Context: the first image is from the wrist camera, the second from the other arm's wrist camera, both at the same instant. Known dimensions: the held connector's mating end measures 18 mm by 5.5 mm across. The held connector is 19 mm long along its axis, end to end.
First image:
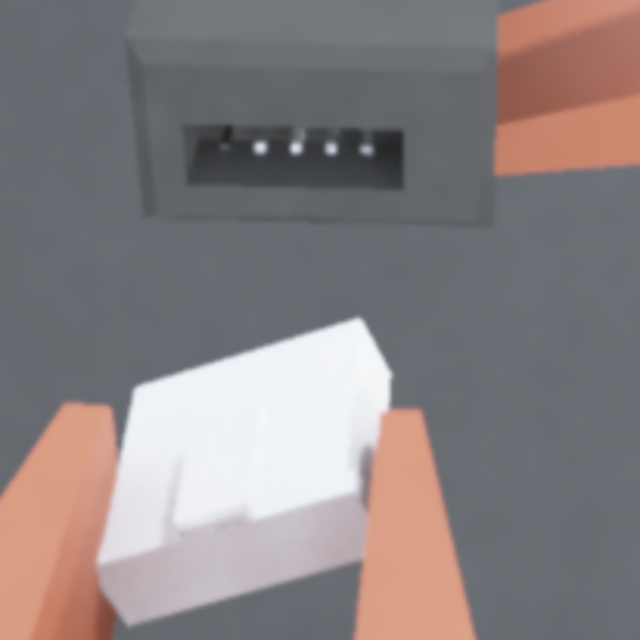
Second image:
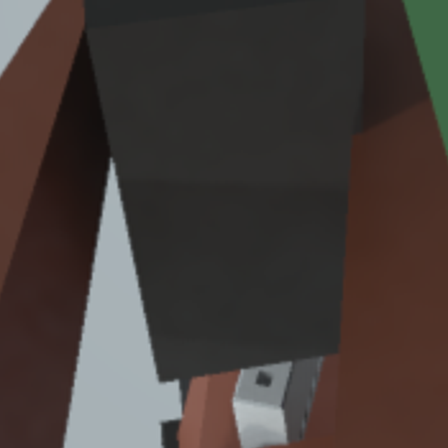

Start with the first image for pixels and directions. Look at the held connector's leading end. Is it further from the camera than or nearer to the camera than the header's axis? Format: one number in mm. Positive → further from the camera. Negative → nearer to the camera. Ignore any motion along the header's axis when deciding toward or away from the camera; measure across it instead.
2
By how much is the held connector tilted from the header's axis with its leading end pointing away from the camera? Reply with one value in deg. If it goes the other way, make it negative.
-2
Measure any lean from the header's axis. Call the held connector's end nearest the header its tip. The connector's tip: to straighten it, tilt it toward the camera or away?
Away, by 2°.
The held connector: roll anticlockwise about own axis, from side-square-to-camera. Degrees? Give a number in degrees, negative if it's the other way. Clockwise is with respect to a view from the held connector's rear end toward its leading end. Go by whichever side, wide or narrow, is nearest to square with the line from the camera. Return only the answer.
31
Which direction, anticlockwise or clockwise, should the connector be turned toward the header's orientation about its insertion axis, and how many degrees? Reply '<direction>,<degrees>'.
clockwise,22
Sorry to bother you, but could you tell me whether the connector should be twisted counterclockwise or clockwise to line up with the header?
Clockwise
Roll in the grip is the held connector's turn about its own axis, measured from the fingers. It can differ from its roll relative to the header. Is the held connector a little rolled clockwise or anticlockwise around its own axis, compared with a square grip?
Anticlockwise
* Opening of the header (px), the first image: (294, 157)
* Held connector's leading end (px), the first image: (263, 378)
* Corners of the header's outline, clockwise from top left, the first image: (181, 124), (403, 129), (404, 190), (186, 185)
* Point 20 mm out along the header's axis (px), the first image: (271, 295)
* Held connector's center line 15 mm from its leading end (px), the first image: (243, 518)
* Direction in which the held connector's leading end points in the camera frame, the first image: [-0.04, -0.63, 0.78]
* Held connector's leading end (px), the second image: (278, 327)
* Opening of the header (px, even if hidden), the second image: (250, 205)
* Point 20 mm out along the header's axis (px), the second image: (257, 298)
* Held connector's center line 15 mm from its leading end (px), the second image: (286, 382)
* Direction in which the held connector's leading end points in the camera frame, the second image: [0.03, -0.62, -0.78]
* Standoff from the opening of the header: 28 mm
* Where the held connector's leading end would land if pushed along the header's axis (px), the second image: (270, 202)
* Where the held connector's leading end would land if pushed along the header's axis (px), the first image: (295, 177)
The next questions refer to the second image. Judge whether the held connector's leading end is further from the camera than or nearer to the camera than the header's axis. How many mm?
0 mm
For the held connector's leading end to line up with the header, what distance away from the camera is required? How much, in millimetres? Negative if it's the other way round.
0
